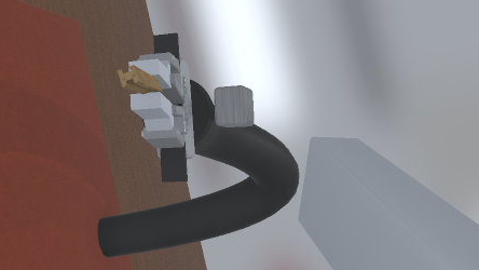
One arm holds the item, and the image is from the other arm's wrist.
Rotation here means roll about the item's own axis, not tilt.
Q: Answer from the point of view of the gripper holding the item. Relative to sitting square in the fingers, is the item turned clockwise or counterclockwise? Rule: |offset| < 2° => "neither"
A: Clockwise

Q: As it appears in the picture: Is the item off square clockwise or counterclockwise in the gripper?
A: Counterclockwise

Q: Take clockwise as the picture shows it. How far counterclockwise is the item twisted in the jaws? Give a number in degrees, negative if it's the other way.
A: 15
